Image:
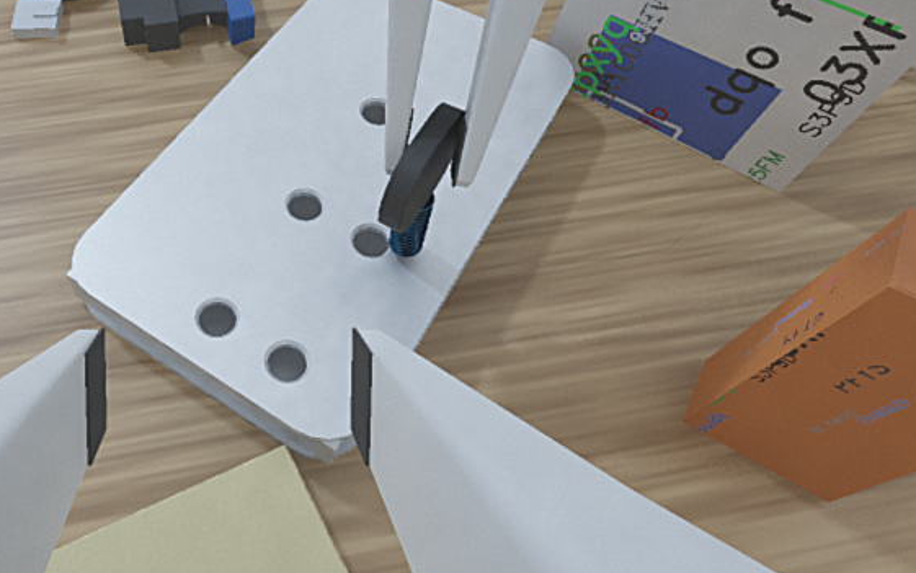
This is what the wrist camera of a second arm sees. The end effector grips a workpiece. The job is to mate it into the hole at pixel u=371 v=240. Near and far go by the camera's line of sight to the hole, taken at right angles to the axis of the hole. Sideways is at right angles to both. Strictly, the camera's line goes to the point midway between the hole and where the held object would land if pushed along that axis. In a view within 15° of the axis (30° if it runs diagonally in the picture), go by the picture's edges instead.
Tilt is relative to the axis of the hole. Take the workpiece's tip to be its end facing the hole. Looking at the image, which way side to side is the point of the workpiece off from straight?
Right

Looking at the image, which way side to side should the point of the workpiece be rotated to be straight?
Left

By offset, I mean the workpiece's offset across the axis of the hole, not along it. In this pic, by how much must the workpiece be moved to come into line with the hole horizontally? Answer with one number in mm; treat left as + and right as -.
+9.6 mm
